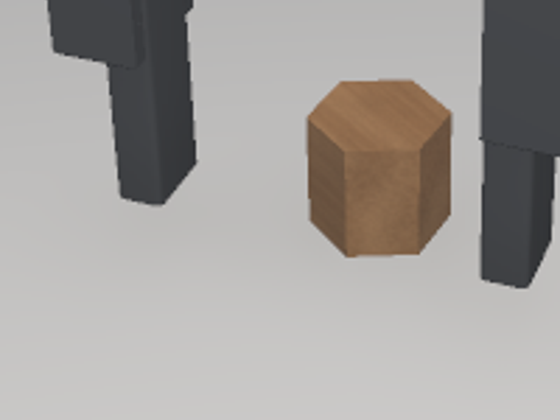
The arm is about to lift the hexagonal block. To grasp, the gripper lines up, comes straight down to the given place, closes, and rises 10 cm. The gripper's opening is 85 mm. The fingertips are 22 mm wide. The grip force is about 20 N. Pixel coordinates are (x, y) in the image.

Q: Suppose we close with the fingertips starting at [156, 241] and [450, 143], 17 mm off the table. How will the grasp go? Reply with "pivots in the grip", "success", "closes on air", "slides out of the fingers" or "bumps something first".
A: success
